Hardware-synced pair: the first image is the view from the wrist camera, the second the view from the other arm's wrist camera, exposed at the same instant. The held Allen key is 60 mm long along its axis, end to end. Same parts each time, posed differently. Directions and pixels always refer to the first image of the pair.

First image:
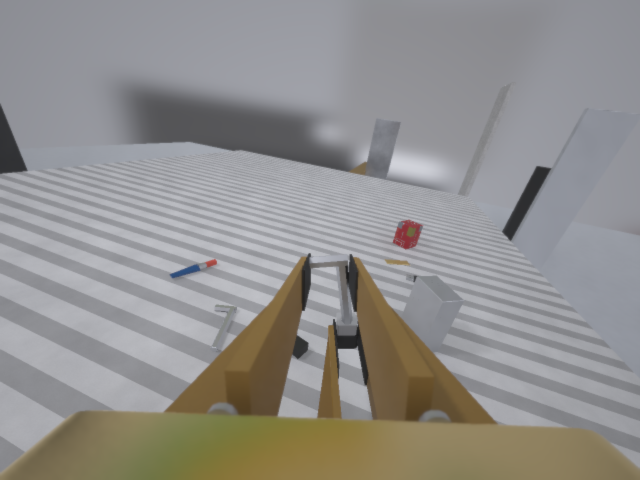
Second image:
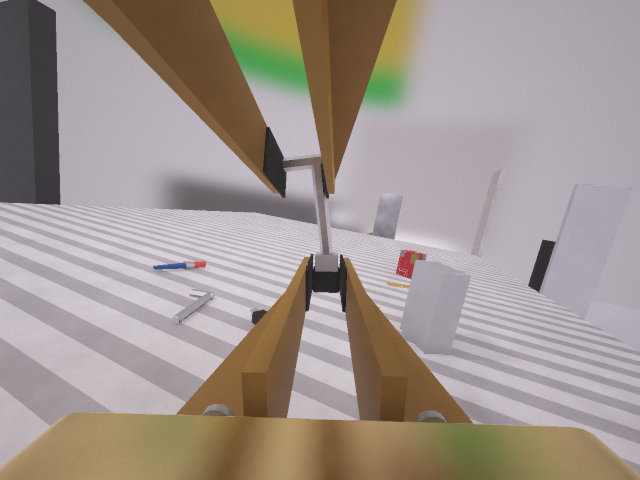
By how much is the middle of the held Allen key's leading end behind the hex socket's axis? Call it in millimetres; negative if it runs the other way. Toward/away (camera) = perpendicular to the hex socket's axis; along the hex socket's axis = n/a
-3
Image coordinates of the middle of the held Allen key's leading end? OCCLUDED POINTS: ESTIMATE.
(347, 321)
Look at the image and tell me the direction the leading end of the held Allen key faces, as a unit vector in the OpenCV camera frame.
[0.12, 0.84, 0.54]

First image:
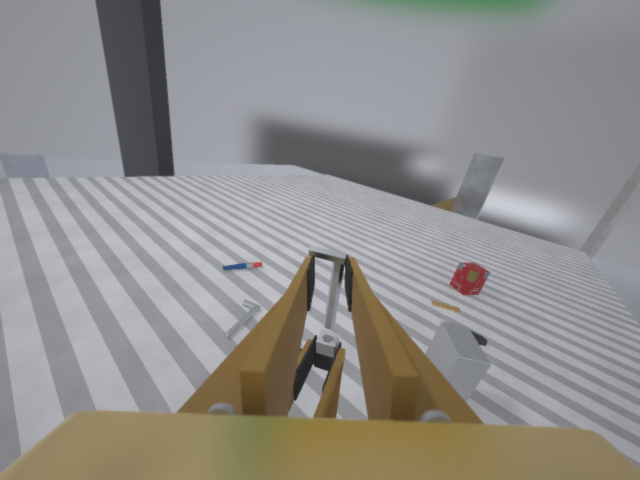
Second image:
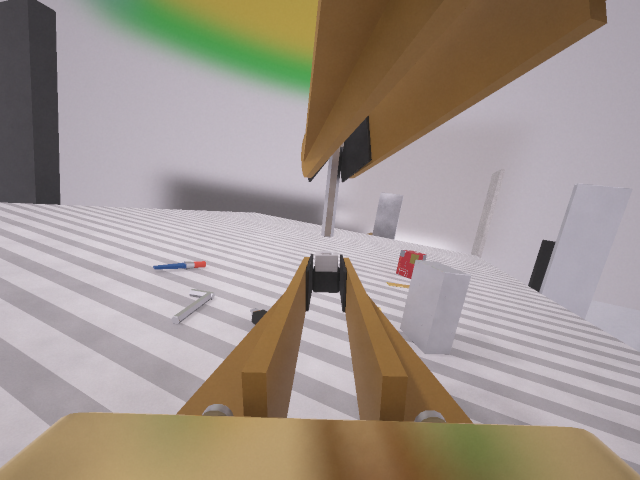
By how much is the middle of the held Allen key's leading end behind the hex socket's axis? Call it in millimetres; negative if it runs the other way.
0
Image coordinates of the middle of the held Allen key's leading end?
(328, 326)
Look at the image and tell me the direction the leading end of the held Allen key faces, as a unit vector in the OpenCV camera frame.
[-0.11, 0.90, 0.42]

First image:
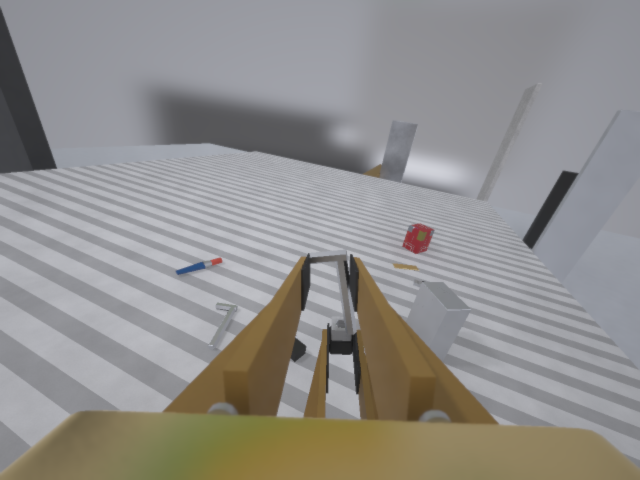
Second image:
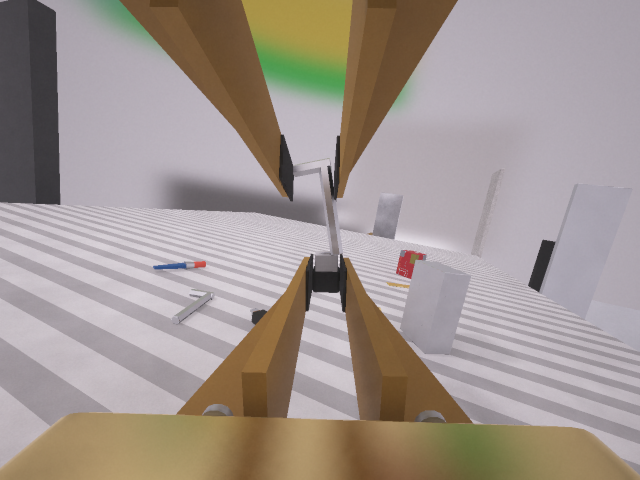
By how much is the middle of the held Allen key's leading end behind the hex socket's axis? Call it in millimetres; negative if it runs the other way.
-8
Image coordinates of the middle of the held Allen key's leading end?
(351, 332)
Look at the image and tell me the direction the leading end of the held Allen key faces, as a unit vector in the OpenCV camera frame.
[0.15, 0.95, 0.27]

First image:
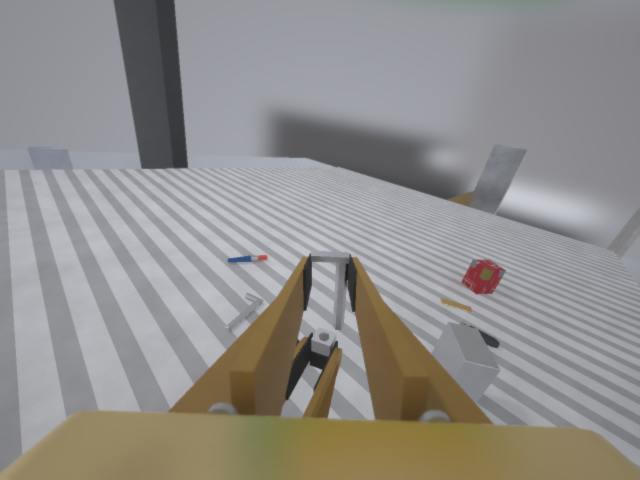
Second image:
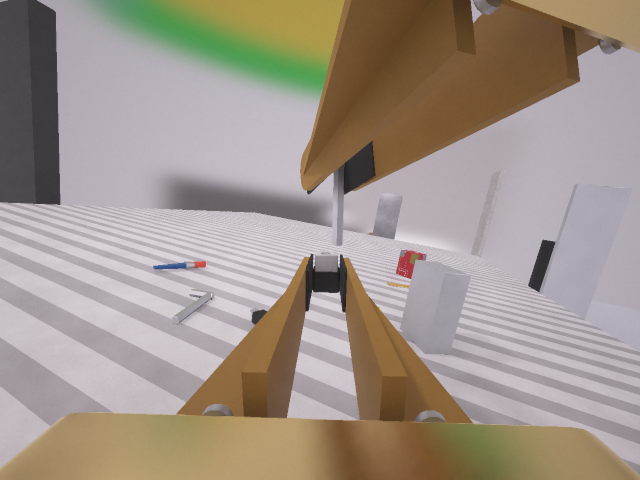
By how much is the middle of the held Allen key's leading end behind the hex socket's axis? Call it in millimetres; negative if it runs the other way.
6
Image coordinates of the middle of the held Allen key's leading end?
(338, 327)
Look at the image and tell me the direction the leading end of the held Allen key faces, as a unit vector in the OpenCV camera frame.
[-0.03, 0.91, 0.41]

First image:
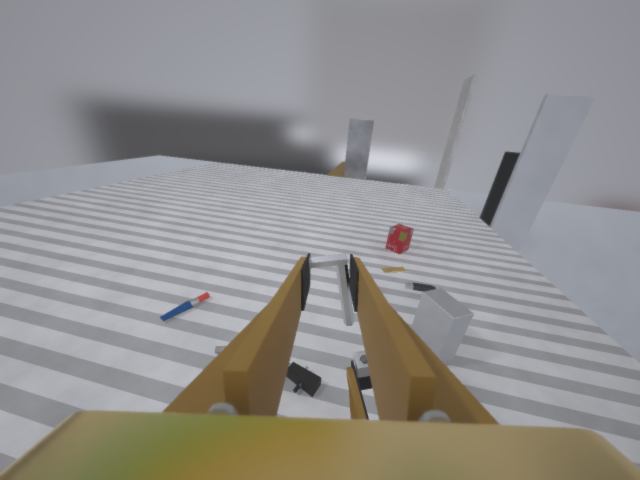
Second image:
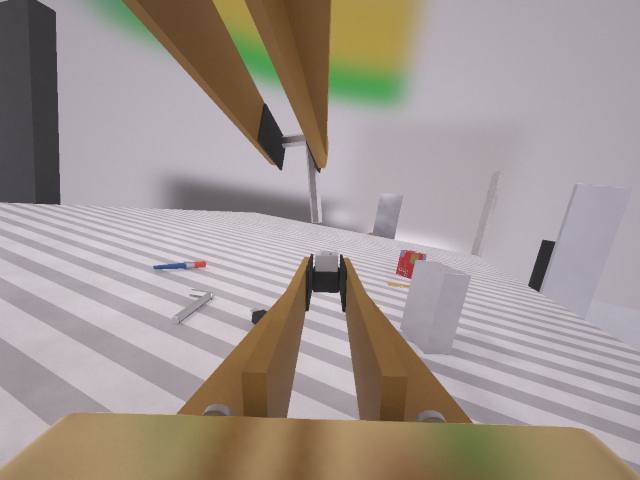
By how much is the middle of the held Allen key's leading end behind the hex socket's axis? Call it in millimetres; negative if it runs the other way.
15
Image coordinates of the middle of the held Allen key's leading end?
(349, 322)
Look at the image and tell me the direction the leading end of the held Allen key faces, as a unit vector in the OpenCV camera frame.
[0.15, 0.86, 0.49]
